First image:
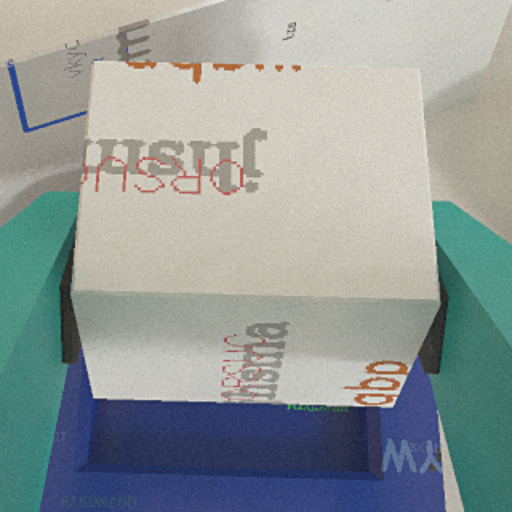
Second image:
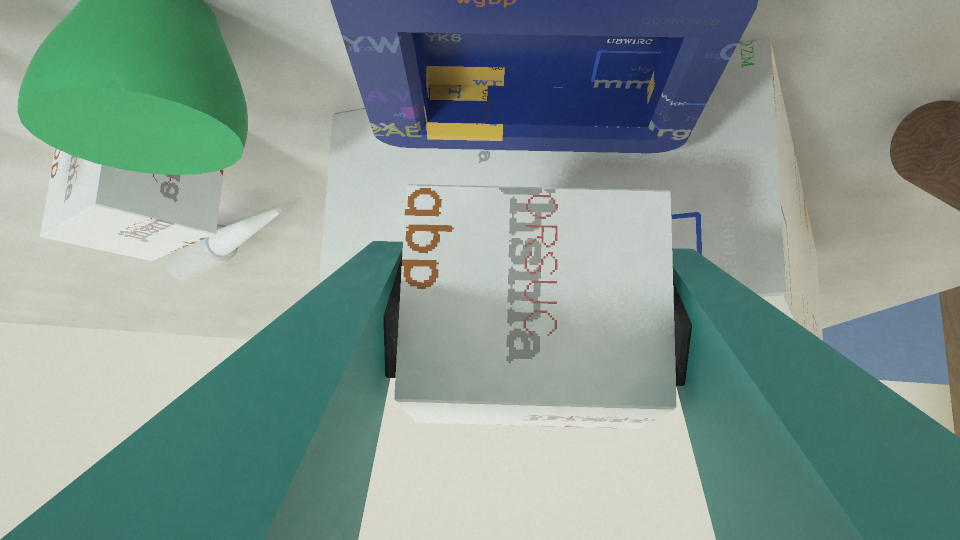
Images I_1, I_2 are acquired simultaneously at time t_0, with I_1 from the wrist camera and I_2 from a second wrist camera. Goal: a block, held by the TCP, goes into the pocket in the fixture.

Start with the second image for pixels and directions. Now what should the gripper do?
It's lined up and straight, so push it straight in.
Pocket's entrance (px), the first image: (229, 357)
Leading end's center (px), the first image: (243, 296)
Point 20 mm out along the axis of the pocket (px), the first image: (233, 307)
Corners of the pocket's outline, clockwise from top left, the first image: (102, 256), (360, 263), (371, 468), (86, 459)
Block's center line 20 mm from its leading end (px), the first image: (249, 233)
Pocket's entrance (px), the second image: (542, 92)
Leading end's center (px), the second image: (533, 219)
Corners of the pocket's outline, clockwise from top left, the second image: (410, 38), (686, 43), (648, 136), (427, 131)
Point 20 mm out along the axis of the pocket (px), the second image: (540, 191)
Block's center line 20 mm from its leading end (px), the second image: (531, 328)
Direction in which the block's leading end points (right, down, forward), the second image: [0.03, -0.96, 0.26]
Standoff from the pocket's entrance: 25.7 mm
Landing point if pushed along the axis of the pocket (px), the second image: (535, 90)
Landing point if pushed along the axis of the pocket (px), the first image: (237, 361)

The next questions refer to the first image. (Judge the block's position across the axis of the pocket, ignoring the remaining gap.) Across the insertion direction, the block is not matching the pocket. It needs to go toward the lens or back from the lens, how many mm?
Back from the lens, 0.7 mm.

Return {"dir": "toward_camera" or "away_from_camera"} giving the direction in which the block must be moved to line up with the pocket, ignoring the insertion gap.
{"dir": "away_from_camera"}
